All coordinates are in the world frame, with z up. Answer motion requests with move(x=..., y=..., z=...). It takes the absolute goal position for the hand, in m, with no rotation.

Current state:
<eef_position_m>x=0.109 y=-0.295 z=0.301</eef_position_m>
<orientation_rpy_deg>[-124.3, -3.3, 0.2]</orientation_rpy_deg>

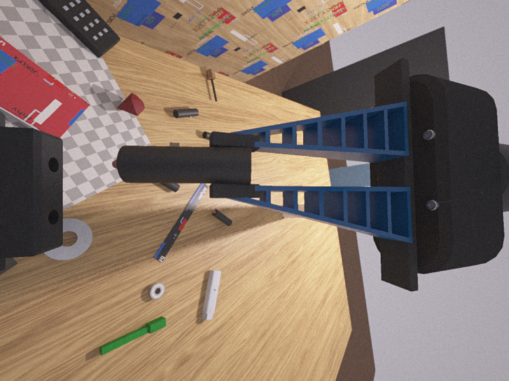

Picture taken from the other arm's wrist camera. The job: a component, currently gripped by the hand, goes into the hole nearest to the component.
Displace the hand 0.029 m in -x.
move(x=0.080, y=-0.295, z=0.301)
